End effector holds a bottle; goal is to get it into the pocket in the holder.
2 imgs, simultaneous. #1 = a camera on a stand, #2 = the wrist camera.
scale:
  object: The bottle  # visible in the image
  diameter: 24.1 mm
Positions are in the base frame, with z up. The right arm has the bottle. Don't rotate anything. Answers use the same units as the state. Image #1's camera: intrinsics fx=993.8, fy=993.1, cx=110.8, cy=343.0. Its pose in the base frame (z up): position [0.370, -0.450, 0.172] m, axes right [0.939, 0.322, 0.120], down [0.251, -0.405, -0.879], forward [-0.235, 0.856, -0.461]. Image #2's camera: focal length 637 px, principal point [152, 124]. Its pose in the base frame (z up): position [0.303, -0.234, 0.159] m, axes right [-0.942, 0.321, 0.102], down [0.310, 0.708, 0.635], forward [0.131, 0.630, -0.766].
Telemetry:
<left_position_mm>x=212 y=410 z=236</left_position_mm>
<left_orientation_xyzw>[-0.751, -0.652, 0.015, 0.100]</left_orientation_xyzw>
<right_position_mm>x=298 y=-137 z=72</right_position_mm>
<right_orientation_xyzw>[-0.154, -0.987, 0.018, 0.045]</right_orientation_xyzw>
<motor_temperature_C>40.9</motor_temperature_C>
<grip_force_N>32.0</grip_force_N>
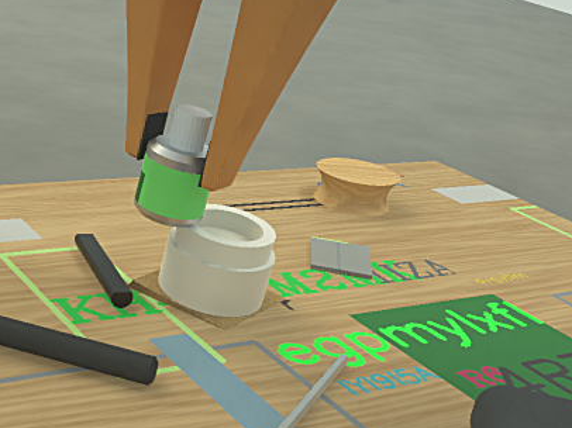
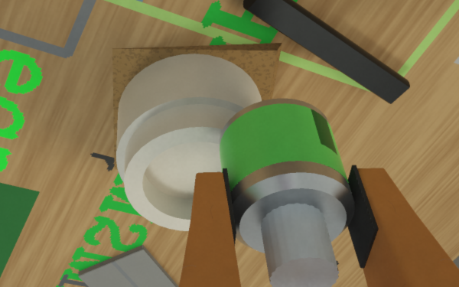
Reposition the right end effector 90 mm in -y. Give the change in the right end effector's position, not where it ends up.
x=0 y=-90 z=0
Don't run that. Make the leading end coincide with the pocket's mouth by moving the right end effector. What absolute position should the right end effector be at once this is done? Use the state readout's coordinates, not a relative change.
x=318 y=-128 z=70
